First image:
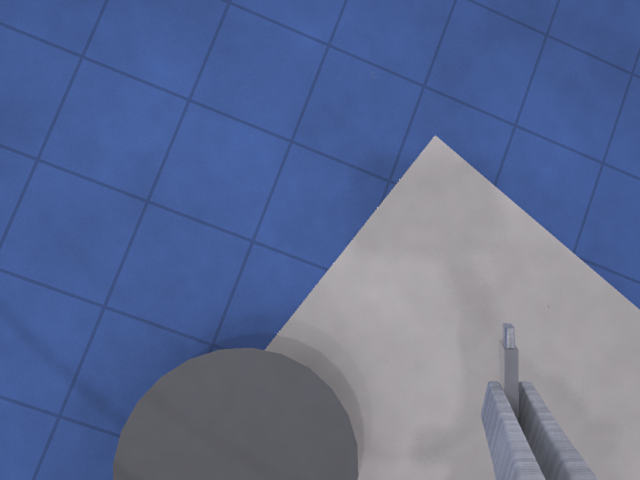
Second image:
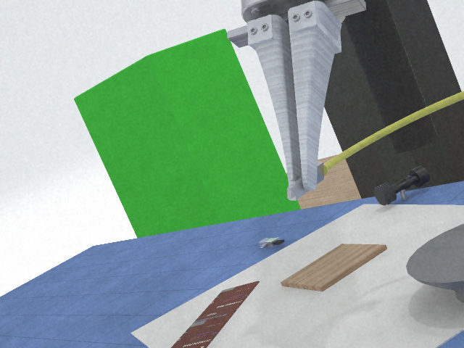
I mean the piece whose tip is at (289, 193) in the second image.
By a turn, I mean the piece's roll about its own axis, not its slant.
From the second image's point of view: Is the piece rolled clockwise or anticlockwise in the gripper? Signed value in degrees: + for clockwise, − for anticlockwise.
13
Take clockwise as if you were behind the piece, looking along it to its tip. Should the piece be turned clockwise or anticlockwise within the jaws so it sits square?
Clockwise
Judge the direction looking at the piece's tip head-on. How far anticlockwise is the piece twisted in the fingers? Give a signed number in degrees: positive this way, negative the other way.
-13
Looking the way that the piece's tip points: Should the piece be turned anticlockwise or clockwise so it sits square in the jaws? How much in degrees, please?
13° clockwise
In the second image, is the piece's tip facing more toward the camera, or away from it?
Toward
